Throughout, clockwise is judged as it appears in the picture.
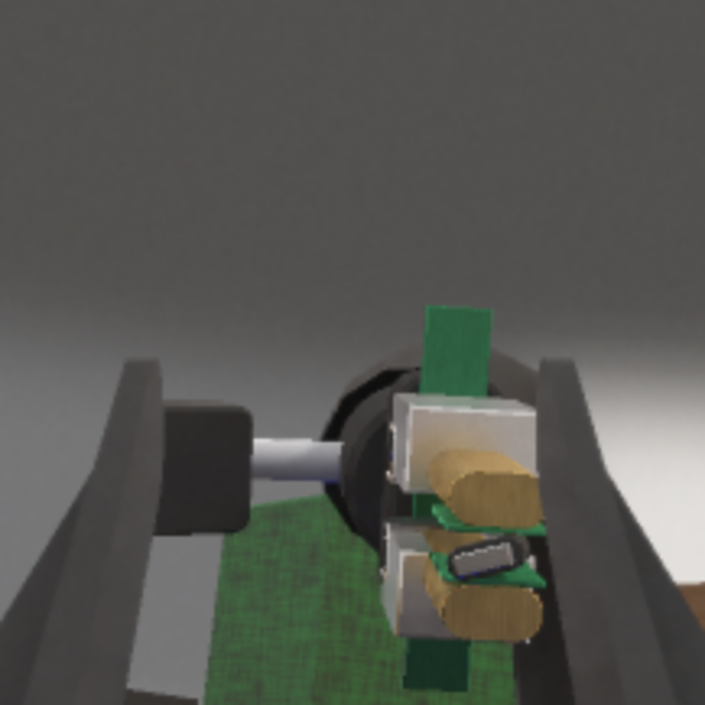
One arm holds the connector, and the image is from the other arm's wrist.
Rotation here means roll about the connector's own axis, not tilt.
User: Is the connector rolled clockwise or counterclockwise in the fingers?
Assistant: counterclockwise
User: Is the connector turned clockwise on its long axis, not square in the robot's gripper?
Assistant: no
